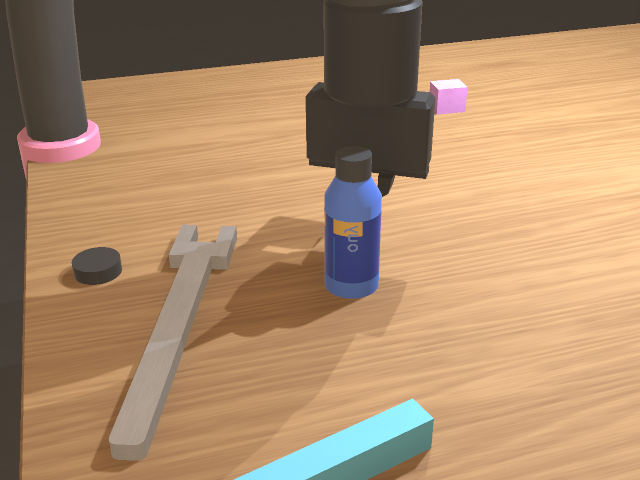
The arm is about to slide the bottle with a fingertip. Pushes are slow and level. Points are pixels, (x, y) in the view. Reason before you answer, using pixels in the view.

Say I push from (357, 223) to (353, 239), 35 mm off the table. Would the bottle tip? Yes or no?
Center of mass: (352, 229)
The push is 35 mm up, and the edge of the base is 23 mm past the center of mass.
Tipping takes table friction over about 0.7, and most tables have less.
Answer: No
